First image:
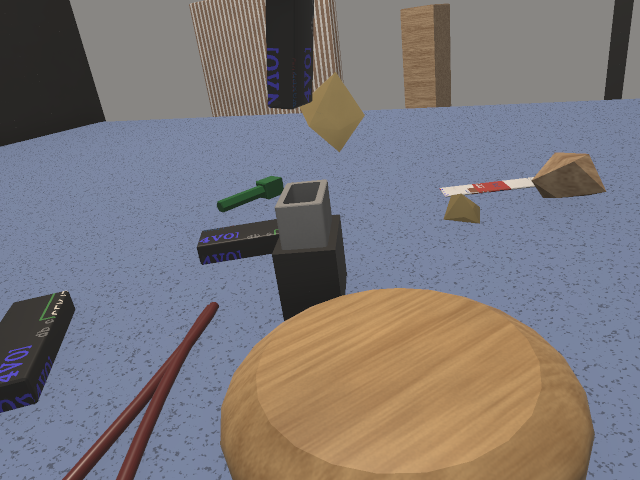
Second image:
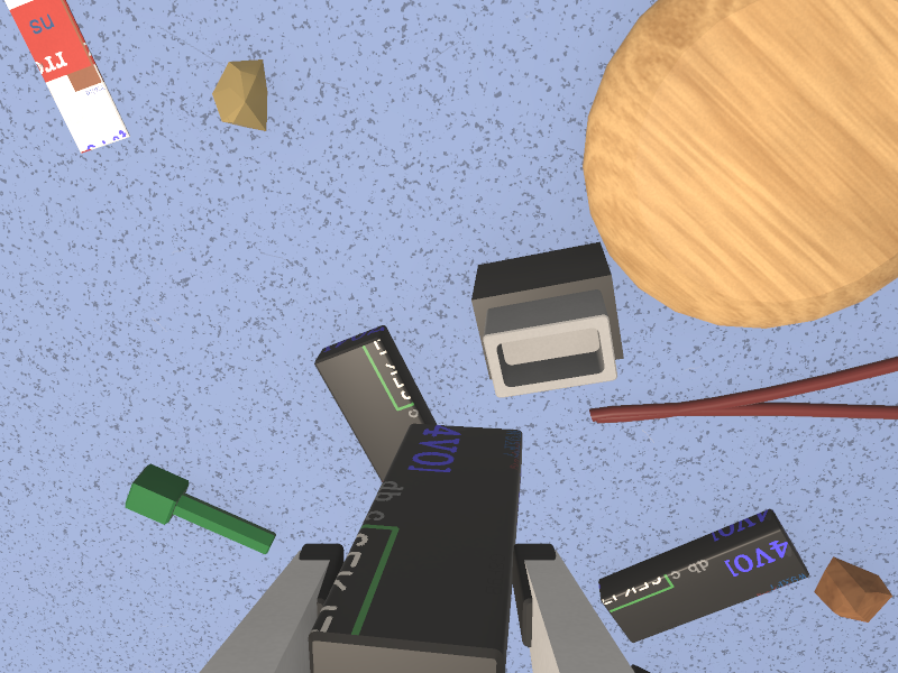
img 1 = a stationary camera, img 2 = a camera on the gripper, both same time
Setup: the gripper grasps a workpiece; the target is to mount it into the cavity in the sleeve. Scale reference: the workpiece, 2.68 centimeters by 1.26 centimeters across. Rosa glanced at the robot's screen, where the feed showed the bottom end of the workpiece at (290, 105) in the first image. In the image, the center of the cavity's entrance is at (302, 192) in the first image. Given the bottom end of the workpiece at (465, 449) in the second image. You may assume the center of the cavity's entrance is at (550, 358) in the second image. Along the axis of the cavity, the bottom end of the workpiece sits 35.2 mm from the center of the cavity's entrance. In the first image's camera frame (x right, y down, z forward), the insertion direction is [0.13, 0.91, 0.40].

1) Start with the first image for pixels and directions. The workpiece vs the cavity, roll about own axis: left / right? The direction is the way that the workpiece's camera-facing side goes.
Left

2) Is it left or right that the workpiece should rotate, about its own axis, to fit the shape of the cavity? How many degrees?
12° right

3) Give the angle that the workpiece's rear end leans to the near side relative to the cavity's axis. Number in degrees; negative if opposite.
+1

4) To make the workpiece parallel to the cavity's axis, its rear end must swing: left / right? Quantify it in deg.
8° left

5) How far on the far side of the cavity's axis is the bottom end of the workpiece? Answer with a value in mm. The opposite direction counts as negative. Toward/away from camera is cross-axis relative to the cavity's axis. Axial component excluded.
+22

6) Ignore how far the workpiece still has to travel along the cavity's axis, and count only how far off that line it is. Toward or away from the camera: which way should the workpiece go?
Toward the camera

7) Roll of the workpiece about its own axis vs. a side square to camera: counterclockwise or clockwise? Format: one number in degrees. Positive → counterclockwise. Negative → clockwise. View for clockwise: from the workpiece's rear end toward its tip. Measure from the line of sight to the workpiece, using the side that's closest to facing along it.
-21
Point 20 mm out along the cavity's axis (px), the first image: (296, 147)
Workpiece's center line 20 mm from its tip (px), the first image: (290, 58)
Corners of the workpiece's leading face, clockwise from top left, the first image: (269, 107), (289, 100), (310, 102), (292, 109)
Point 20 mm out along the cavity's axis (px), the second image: (553, 393)
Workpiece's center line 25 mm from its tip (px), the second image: (451, 502)
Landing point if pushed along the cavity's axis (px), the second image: (474, 380)
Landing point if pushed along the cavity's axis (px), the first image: (301, 178)

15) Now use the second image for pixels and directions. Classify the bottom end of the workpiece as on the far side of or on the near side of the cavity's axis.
Far side
